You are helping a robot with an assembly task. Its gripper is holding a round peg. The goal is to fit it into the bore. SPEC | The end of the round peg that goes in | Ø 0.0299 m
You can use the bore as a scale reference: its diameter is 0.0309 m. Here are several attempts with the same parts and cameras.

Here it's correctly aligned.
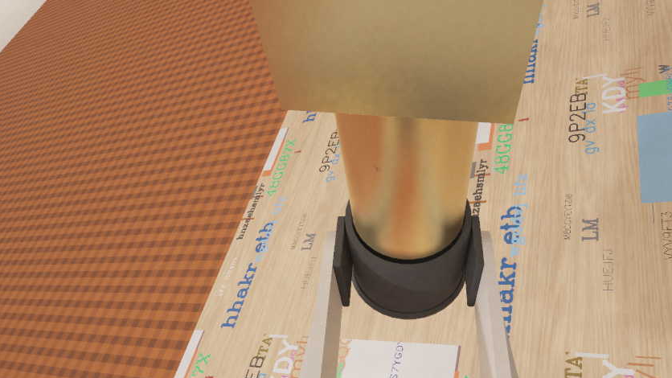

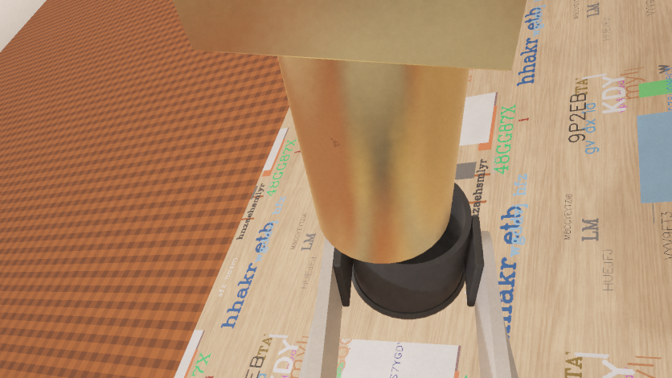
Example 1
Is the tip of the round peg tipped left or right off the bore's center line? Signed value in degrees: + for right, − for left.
-1

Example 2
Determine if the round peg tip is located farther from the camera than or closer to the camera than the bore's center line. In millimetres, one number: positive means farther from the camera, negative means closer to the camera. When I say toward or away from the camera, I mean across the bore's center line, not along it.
-11.5
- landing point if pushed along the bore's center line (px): (387, 251)
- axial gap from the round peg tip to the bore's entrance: 18.8 mm

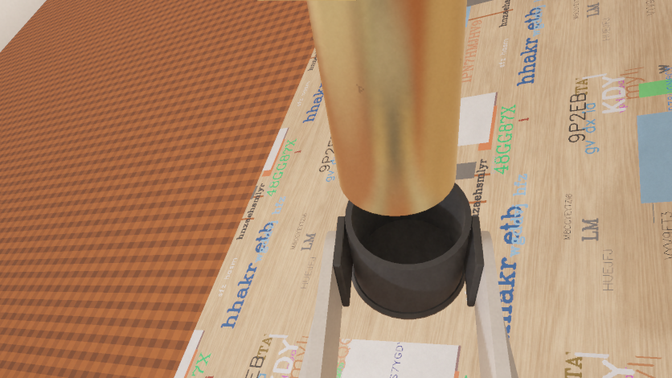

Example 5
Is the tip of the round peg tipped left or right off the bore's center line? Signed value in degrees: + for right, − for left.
1

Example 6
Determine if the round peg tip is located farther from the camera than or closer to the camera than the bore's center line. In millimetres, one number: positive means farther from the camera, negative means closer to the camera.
4.1
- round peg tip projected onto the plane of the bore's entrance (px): (398, 202)
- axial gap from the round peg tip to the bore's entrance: 11.0 mm

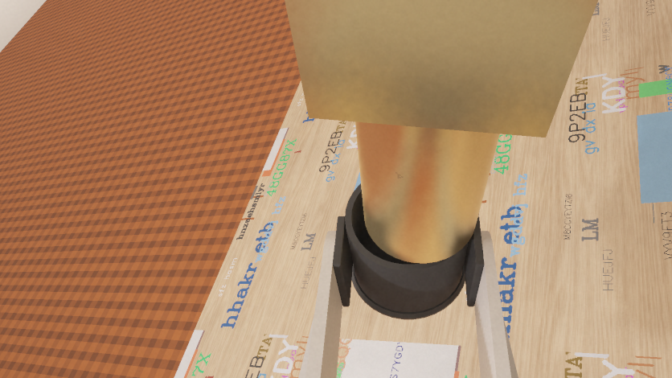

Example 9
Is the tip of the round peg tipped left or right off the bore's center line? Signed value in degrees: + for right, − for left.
-2

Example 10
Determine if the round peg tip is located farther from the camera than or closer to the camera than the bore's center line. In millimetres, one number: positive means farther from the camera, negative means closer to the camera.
-1.1
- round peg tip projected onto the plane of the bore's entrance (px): (420, 217)
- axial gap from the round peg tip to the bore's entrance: 0.7 mm

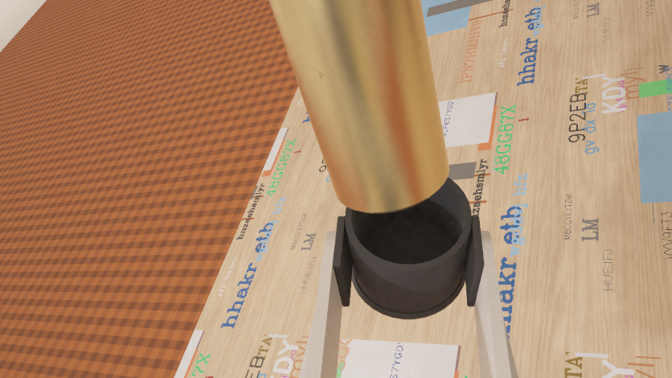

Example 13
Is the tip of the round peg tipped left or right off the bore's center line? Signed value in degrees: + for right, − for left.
10

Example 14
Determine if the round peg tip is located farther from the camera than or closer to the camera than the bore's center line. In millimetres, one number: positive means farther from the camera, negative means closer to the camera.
3.7
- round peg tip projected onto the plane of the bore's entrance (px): (394, 203)
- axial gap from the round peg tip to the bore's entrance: 9.6 mm

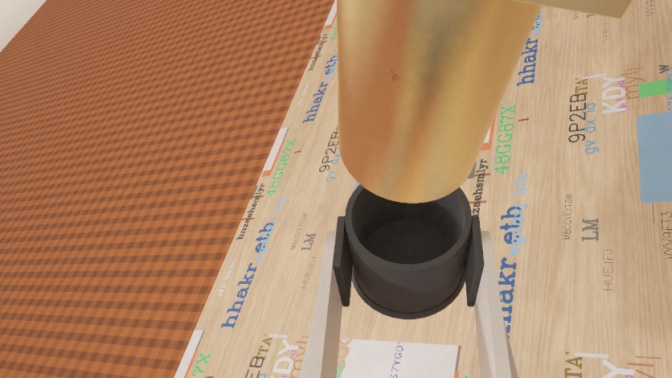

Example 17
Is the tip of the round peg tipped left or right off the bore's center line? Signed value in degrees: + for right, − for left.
-7

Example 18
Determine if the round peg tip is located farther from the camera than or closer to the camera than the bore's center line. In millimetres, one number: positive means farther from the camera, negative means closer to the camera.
-2.4
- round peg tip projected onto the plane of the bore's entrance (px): (408, 221)
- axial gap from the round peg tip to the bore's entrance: 29.5 mm

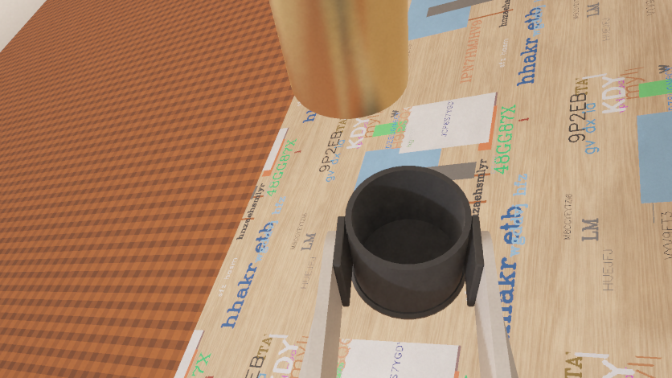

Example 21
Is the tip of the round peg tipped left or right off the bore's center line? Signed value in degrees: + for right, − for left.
0

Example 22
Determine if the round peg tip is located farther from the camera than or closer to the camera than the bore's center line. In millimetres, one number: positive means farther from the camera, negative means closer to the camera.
25.9
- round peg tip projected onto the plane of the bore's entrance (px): (358, 146)
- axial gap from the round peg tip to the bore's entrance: 24.4 mm

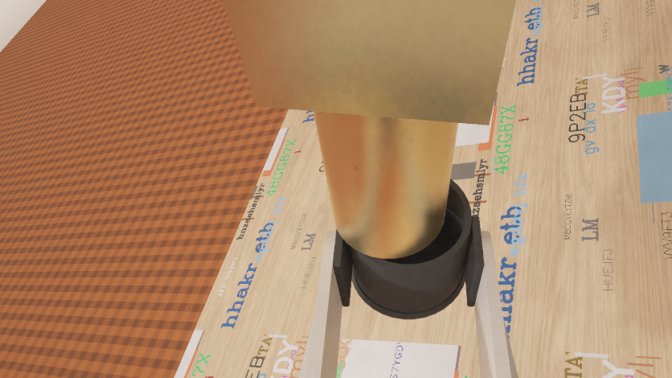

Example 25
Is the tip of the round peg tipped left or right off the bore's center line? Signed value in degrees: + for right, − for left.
-1

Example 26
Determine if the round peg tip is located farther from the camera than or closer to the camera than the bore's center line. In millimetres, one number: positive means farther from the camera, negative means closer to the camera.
0.2
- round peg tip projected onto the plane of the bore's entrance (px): (389, 214)
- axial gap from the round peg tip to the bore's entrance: 0.5 mm
